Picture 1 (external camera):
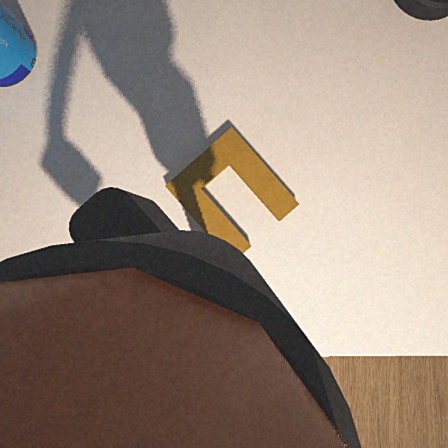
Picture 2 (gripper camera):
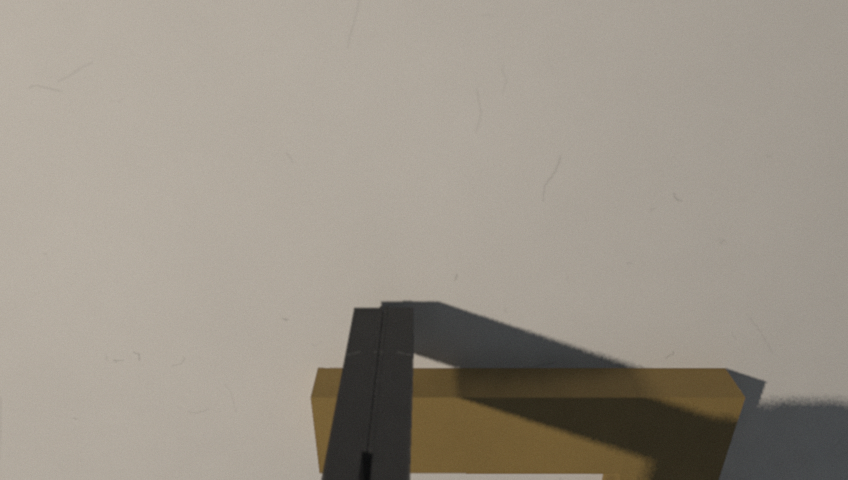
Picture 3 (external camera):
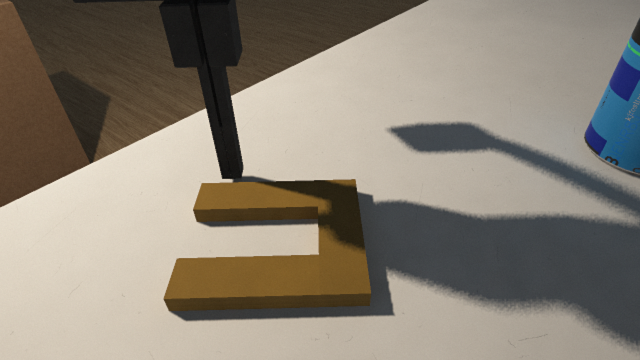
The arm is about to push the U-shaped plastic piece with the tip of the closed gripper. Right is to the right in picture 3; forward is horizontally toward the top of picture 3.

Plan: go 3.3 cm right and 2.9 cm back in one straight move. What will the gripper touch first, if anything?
The U-shaped plastic piece
